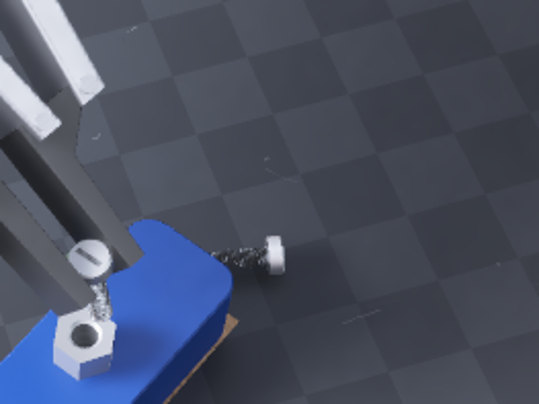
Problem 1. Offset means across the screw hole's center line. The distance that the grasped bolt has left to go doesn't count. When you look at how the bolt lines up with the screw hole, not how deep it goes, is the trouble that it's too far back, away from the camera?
No

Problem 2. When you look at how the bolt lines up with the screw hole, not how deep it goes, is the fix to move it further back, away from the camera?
Yes

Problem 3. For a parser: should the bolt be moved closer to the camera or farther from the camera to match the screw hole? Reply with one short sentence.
It should be moved farther from the camera.

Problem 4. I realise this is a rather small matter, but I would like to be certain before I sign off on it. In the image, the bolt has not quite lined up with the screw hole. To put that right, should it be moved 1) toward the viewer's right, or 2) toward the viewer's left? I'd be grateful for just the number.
2

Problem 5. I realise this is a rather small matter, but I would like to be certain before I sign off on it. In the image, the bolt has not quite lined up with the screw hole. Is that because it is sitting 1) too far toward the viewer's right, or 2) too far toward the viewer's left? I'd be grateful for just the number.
1

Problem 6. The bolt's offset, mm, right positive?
3.9 mm

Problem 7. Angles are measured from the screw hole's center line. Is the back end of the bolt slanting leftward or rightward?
It slants leftward.

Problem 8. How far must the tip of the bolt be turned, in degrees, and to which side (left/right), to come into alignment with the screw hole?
10 degrees, left

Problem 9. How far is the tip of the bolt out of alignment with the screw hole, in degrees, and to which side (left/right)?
10 degrees, right
